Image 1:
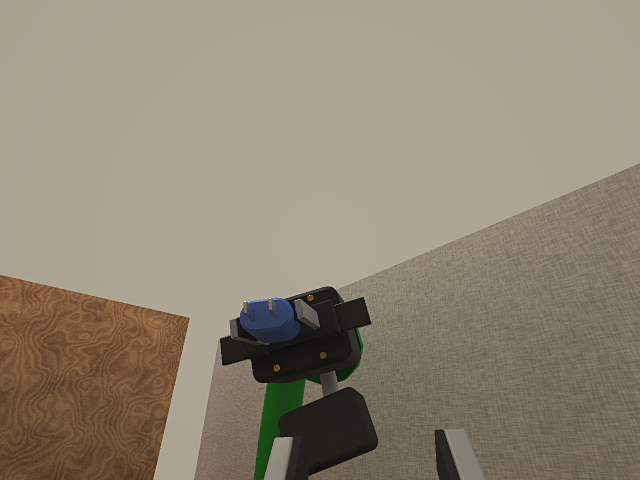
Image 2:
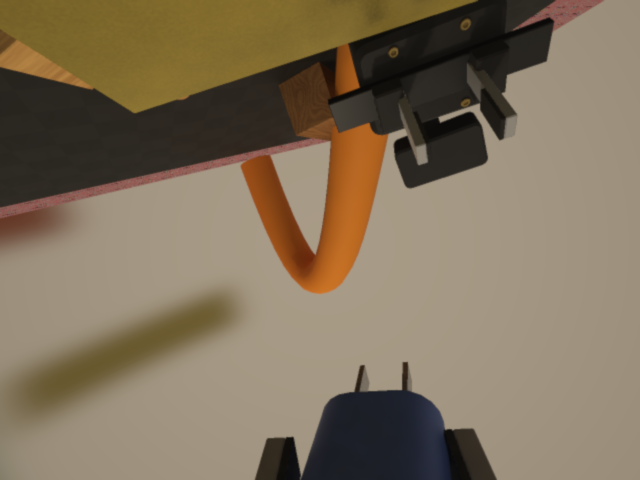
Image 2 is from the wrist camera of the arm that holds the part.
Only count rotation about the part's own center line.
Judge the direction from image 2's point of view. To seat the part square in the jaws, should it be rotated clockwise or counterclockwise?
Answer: clockwise
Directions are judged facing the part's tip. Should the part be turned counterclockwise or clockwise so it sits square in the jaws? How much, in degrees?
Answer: 7 deg counterclockwise
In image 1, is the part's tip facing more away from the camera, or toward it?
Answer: toward
